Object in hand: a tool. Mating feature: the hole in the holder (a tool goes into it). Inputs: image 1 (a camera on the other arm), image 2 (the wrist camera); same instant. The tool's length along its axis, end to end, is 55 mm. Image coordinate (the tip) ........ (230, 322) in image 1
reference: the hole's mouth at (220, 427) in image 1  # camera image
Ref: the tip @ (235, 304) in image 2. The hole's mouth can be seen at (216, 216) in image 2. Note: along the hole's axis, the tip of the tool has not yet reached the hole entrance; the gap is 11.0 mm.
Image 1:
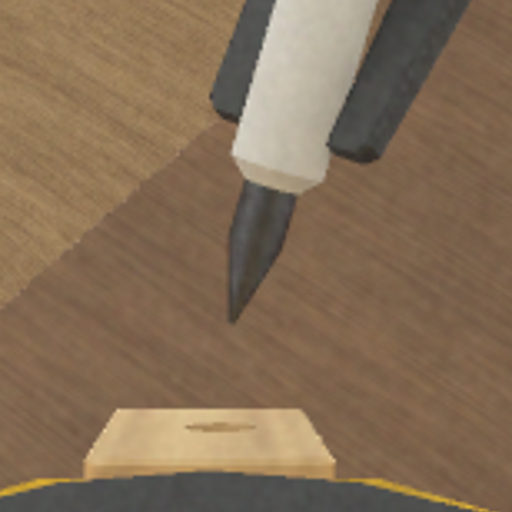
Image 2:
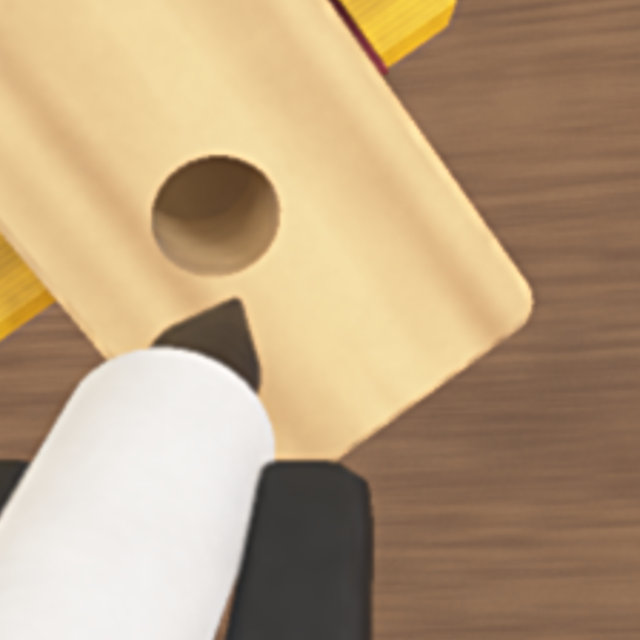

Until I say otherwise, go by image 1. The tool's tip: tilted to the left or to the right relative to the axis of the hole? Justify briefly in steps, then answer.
Tip at (230, 322)
30 mm back along its center line: (312, 47)
If it were straight, that would be at (230, 40)
The difference has a component of 80.6 px to the right
At about 9.58 px/mm, that's 80.6 / 9.58 = 8.4 mm
Its rear end leans asin(8.4 / 30) = 16° that way, so its tip points to the left
Final answer: left
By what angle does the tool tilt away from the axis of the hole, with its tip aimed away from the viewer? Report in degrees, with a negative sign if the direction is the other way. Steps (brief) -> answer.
If it were straight, the tool would be seen about 87° from end-on
It's seen about 79° from end-on
Its rear end leans 87 - 79 = 8° toward the viewer, so its tip points away from the viewer
Final answer: 8
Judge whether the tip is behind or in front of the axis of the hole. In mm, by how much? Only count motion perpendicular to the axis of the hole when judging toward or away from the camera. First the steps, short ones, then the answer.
Image 1: tip at (230, 322), hole at (220, 427)
Image 2: tip at (235, 304), hole at (216, 216)
Let g be the gap along the axis, d the offset away from image 1's camera, and s the offset to the right in image 1
s ≈ 1.1 mm
In image 1 it looks 11.0 mm out along the axis: 0.99 g + 0.13 d = 11.0
In image 2 it looks 4.7 mm out along the axis: 0.34 g + 0.91 d + 0.21 s = 4.7
Solving: g = 11.0 mm, d = 0.8 mm
Final answer: behind, 0.8 mm
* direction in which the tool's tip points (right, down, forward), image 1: [-0.28, 0.94, 0.20]
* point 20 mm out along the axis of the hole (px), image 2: (269, 343)
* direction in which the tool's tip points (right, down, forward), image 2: [0.00, -0.34, 0.94]
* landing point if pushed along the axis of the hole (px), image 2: (208, 237)
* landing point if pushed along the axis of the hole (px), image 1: (230, 426)
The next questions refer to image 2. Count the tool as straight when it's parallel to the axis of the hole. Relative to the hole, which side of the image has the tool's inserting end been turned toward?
Right
